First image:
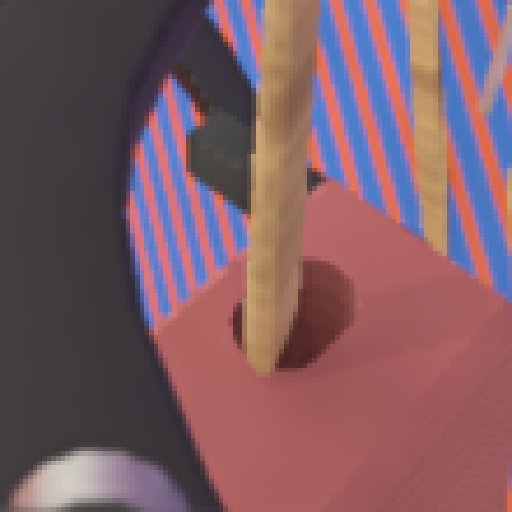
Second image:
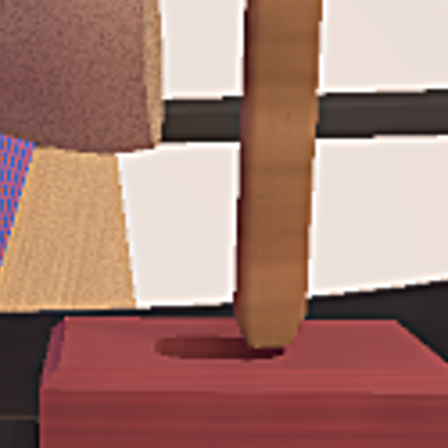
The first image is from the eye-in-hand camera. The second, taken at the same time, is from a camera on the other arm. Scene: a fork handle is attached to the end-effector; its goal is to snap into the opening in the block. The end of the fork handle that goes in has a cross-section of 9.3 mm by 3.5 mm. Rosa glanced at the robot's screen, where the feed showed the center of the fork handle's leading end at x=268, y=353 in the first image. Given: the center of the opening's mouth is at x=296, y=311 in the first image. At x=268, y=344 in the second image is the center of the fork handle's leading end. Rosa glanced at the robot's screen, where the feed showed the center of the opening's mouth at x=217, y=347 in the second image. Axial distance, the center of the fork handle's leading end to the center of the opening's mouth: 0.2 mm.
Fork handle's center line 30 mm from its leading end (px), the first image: x=285, y=109
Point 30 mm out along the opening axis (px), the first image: x=314, y=75
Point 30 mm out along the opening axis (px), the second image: x=226, y=93
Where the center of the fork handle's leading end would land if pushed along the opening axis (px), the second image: x=268, y=345
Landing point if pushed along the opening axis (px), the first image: x=268, y=354

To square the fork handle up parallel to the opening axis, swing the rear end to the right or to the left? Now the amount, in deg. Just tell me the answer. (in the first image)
0°

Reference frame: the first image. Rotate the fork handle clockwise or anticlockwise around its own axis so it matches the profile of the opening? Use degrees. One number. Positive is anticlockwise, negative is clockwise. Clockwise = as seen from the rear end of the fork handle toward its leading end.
-17

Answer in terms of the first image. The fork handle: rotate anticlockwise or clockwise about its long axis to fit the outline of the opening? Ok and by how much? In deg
Clockwise, 17°

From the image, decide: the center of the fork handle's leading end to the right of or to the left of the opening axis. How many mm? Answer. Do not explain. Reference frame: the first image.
Left, 2.6 mm

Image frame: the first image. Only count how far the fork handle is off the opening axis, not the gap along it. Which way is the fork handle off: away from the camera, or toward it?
toward

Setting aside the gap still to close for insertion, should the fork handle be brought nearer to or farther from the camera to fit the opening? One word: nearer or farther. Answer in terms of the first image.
farther
